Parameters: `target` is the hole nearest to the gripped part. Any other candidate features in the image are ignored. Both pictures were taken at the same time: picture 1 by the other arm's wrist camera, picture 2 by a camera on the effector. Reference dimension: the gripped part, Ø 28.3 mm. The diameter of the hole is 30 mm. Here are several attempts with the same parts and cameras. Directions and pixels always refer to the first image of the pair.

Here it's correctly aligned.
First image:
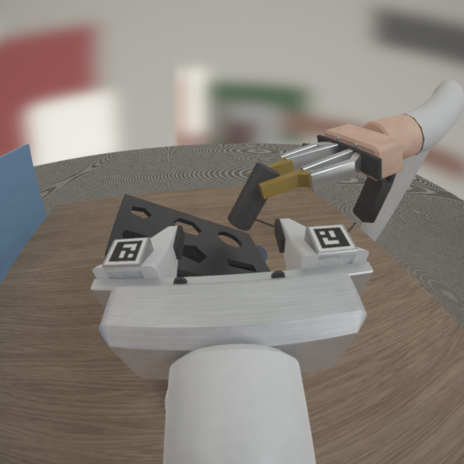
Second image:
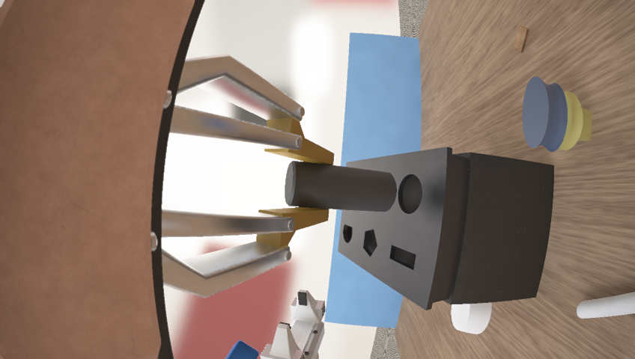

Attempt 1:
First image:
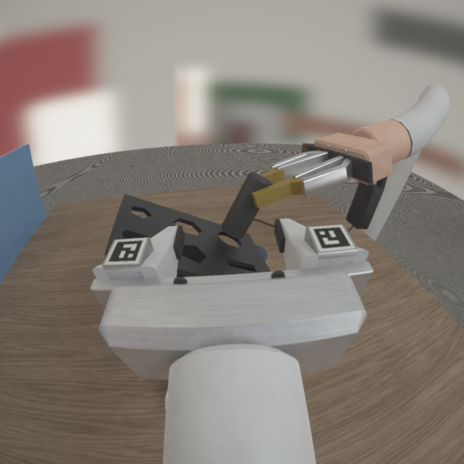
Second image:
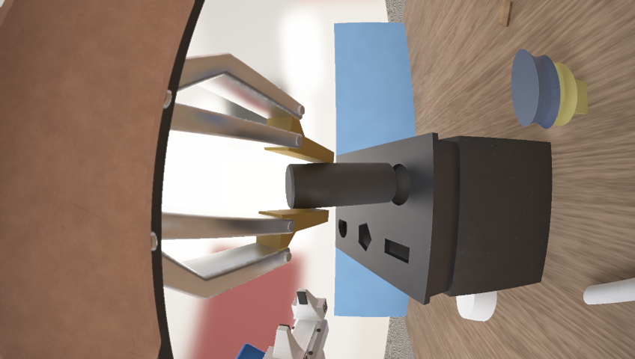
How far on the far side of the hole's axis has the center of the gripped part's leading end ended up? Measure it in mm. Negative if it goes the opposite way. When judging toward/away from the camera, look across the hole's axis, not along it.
0.7
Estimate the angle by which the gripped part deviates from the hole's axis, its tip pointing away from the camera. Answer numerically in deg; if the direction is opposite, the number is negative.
2.1
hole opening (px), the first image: [230, 239]
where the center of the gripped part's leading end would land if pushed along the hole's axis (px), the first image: [228, 238]
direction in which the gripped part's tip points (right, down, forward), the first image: [-0.45, 0.80, 0.40]

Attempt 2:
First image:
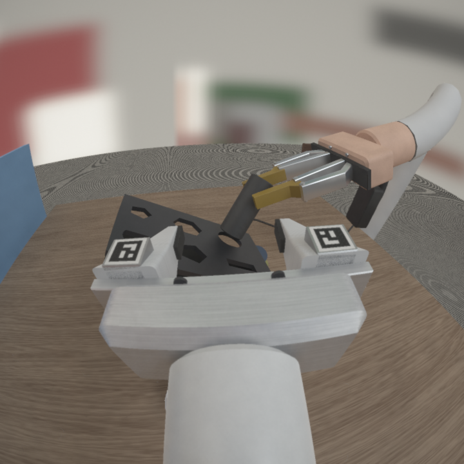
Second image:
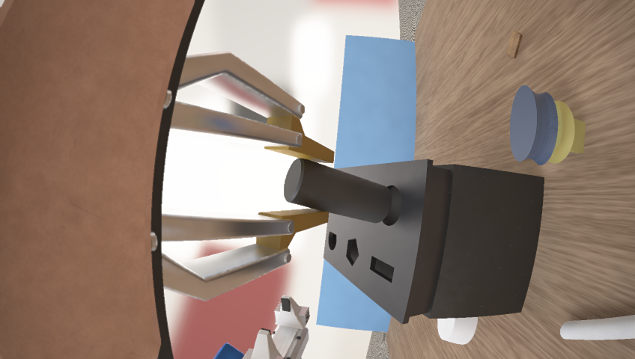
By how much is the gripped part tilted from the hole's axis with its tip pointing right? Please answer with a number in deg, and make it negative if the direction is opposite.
-2.7
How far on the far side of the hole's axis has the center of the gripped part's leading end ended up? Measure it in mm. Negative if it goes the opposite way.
-1.4
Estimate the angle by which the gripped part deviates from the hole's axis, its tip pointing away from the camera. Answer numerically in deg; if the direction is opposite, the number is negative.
-11.8
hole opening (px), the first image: [230, 239]
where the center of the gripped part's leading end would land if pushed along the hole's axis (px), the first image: [227, 238]
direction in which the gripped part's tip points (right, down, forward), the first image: [-0.51, 0.84, 0.17]
